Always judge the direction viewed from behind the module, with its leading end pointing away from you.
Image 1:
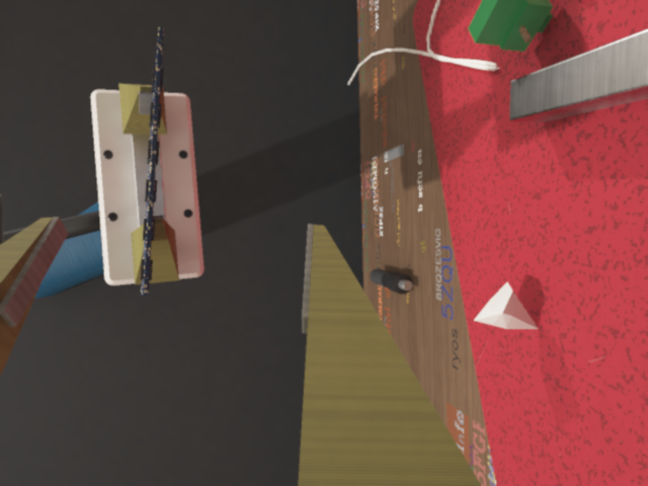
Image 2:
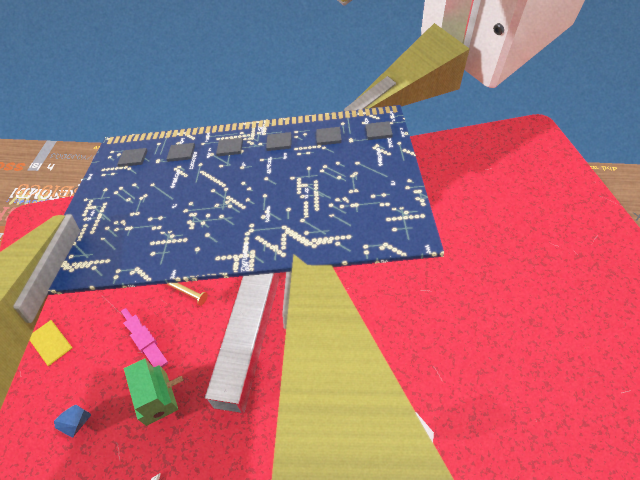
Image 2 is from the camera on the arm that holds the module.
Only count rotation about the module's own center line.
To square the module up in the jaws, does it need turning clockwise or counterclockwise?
clockwise

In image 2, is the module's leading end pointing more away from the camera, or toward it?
away
